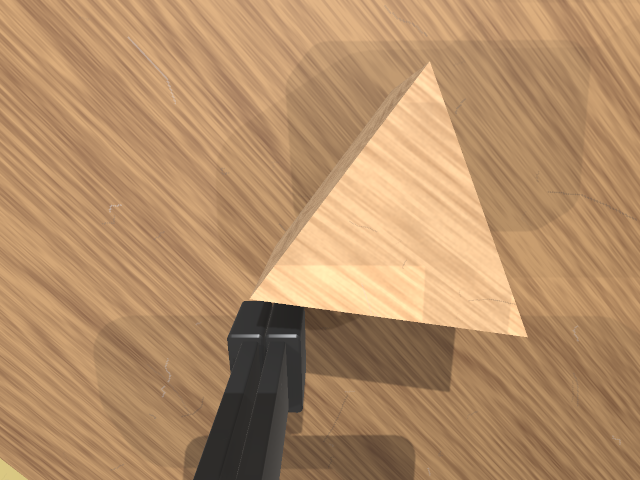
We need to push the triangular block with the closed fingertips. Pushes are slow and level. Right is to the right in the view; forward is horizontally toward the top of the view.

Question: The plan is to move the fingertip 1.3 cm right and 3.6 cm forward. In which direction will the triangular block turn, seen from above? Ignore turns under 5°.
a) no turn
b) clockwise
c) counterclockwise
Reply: b

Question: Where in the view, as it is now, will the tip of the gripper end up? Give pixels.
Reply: (323, 204)

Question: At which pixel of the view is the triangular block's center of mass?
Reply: (386, 220)

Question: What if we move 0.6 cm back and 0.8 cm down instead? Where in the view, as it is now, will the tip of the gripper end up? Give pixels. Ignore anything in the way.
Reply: (279, 341)
